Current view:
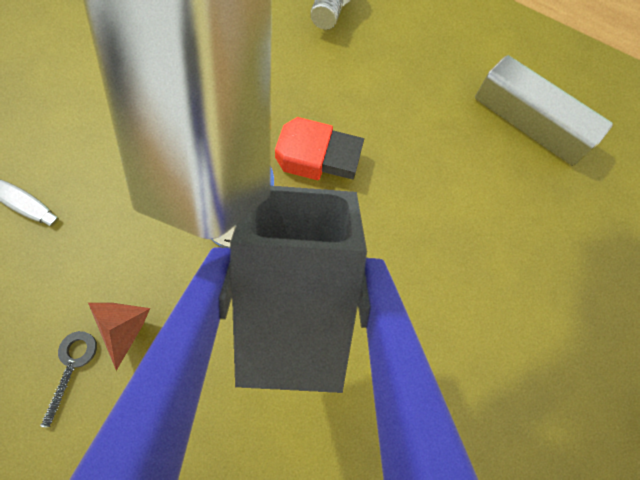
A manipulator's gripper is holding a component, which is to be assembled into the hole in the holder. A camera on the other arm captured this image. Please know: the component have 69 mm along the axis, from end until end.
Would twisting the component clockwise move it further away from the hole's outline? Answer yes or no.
Yes
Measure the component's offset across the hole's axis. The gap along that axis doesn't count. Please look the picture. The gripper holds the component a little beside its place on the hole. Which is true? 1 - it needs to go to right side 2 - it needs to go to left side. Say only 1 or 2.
1
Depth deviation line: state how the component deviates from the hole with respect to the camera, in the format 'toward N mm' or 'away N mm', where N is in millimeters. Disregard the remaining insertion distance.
toward 12.5 mm
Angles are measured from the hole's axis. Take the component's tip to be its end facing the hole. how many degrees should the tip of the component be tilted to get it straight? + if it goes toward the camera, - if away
+5.8°
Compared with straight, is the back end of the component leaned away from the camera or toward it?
Toward the camera
